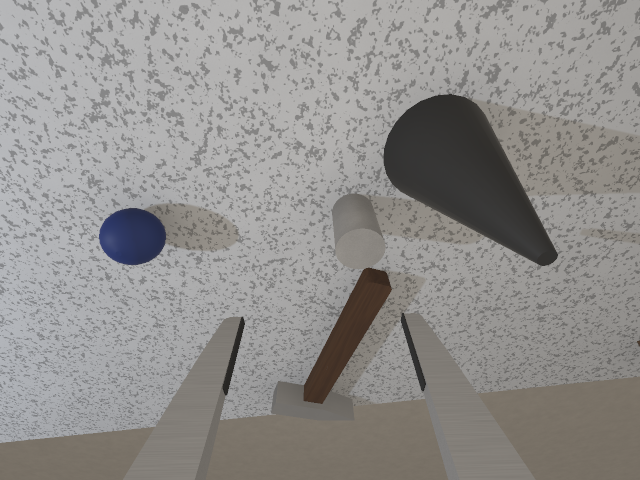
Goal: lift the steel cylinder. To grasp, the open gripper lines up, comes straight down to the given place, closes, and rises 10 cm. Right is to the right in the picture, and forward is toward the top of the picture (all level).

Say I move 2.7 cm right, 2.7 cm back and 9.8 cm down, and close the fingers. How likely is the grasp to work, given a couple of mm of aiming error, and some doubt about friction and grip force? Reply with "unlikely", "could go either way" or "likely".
could go either way

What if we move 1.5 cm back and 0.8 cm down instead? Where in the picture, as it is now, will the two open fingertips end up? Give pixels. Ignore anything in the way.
[252, 327] and [392, 324]

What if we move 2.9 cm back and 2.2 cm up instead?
[243, 407] and [403, 403]

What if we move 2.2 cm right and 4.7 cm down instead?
[301, 253] and [421, 251]

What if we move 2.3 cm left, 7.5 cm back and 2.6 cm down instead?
[233, 368] and [338, 366]

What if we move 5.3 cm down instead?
[262, 248] and [379, 245]

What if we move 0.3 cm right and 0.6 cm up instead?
[247, 329] and [410, 326]

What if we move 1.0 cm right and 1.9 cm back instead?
[272, 347] and [417, 344]

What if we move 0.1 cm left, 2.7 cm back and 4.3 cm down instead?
[262, 293] and [375, 291]
